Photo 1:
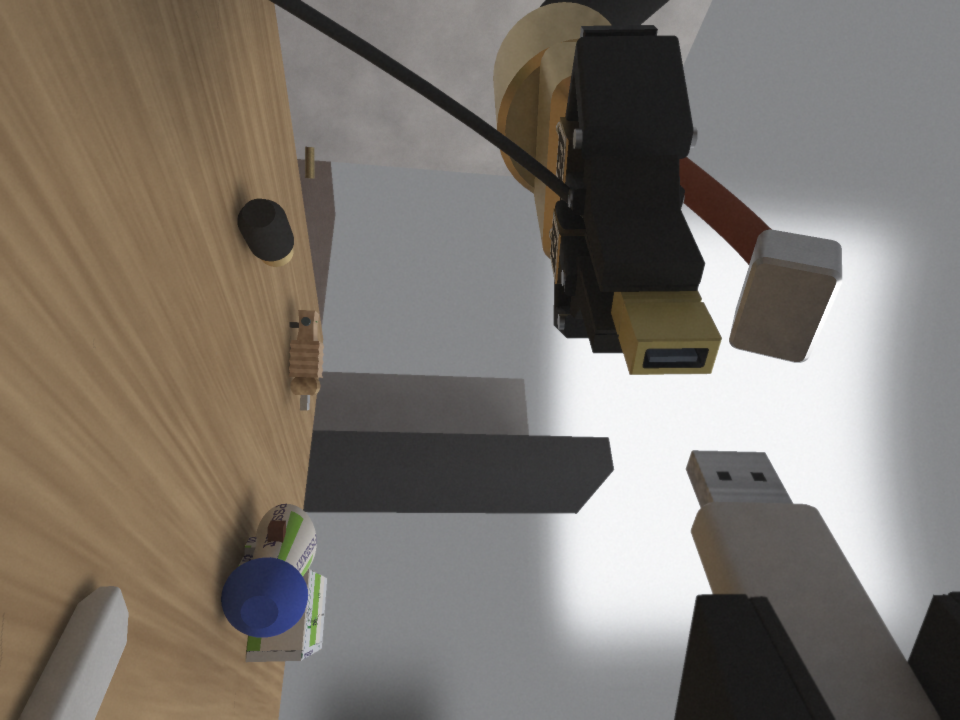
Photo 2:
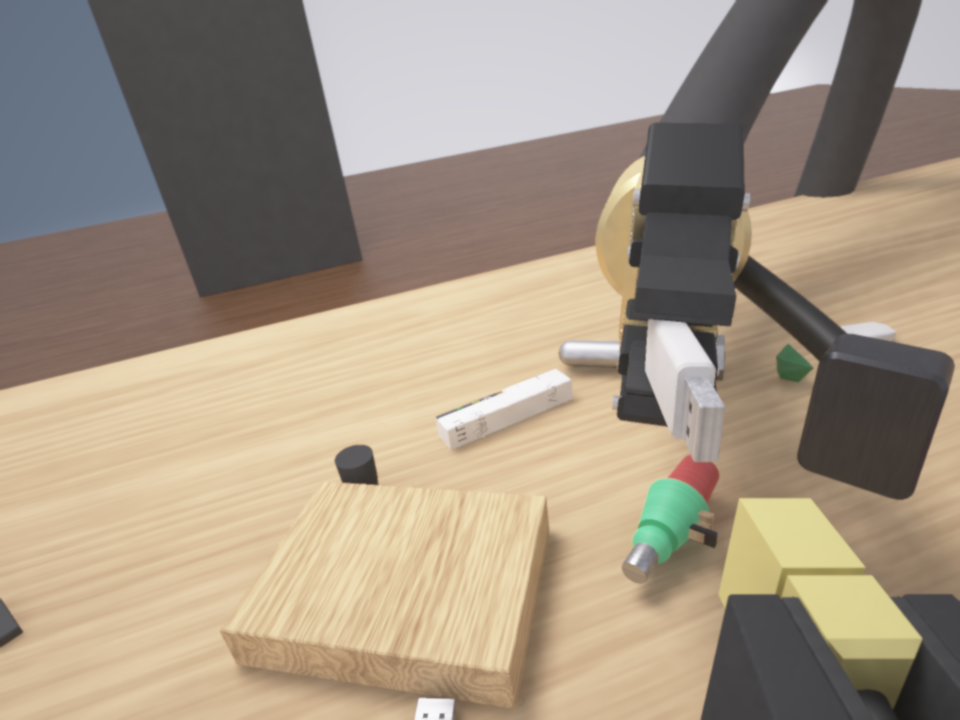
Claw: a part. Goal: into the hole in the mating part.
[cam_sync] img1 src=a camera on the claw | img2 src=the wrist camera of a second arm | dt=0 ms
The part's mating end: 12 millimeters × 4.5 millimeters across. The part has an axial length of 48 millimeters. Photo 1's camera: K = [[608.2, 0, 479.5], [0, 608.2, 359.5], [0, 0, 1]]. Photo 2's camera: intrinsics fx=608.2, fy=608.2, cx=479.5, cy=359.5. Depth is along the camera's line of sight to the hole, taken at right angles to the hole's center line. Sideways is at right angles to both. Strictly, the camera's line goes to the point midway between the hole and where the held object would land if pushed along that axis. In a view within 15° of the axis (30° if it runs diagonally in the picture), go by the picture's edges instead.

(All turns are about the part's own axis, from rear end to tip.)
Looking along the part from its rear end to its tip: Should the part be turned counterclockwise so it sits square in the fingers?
yes
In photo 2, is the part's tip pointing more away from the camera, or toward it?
toward
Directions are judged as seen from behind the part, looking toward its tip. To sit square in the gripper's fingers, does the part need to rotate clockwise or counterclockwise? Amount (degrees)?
3° counterclockwise
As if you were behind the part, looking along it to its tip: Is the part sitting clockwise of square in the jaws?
yes
